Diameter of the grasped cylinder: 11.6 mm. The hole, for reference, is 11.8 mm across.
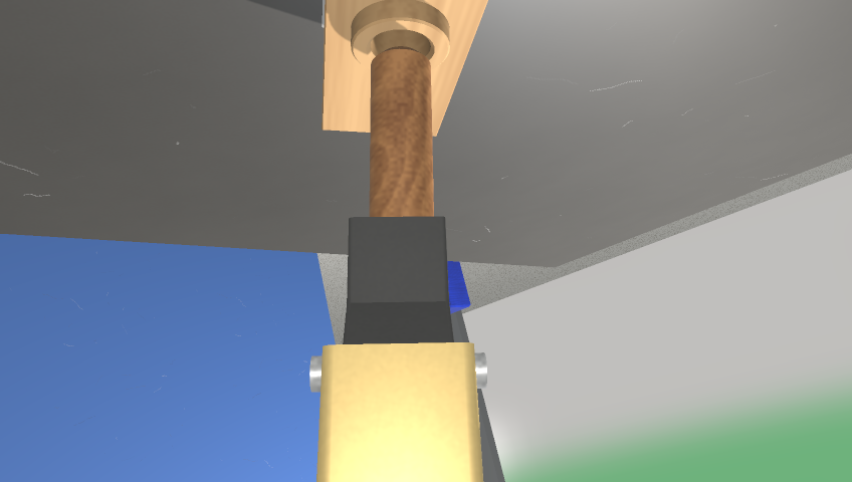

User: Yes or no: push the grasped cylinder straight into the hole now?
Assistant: Yes. It's lined up and straight, so guide it straight in.
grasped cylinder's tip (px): [400, 58]
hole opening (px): [400, 50]
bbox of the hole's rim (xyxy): [370, 31, 430, 67]
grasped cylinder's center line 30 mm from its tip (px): [401, 202]
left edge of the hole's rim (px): [370, 50]
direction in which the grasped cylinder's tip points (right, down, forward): [-0.02, -0.95, 0.31]
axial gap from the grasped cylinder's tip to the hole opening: 1.8 mm
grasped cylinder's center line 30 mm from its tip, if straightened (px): [401, 203]
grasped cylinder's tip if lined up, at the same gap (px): [400, 58]
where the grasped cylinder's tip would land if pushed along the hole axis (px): [400, 50]
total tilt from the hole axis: 0°
